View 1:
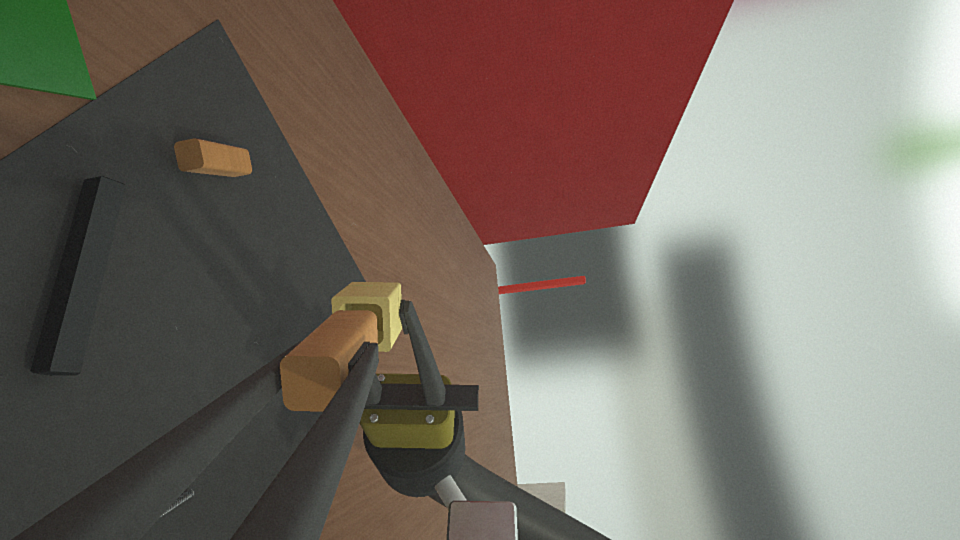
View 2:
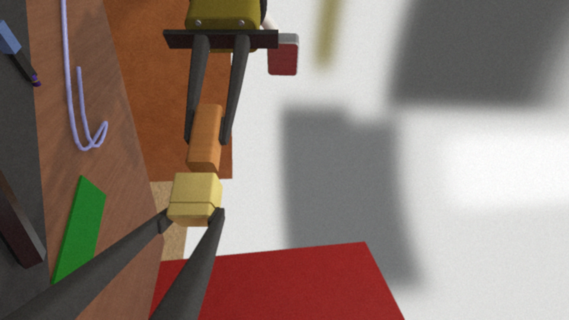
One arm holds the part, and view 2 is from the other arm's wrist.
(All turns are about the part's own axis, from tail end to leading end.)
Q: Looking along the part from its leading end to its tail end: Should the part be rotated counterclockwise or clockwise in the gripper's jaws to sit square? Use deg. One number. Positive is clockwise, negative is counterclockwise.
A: 0

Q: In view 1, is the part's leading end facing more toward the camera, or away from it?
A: away

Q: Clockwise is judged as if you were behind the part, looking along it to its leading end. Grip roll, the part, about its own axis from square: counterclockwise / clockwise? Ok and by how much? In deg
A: 0°
